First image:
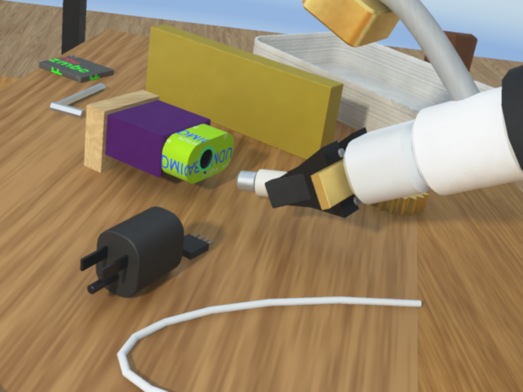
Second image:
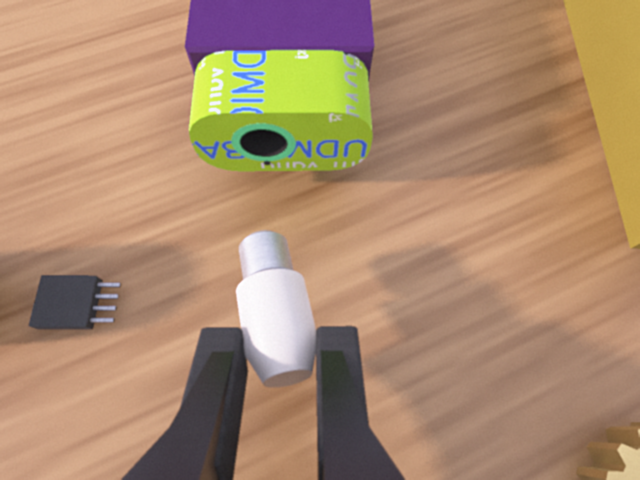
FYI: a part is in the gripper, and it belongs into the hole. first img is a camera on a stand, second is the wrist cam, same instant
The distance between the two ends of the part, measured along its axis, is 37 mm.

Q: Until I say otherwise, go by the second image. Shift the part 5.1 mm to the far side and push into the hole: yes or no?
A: No. That move goes the wrong way. Swing the part's back end 10.1 deg left and 12.1 deg to the far side, pivoting on its tip. Move the part 5.1 mm to the near side. Then guide it straight in.
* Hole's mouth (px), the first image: [206, 159]
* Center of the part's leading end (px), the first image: [238, 180]
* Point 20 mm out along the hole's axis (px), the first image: [231, 169]
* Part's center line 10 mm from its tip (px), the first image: [253, 181]
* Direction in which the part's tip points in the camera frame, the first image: [-0.93, -0.11, 0.36]
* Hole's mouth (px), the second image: [263, 143]
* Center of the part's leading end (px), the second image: [262, 240]
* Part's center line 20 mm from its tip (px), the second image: [275, 309]
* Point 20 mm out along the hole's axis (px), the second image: [261, 209]
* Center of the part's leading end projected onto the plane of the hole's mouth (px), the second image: [264, 154]
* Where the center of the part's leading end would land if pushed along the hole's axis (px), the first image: [205, 166]

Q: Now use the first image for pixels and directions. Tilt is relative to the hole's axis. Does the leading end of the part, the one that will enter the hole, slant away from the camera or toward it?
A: toward

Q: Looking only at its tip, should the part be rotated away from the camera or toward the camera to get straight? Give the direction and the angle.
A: Away from the camera, 5.4°
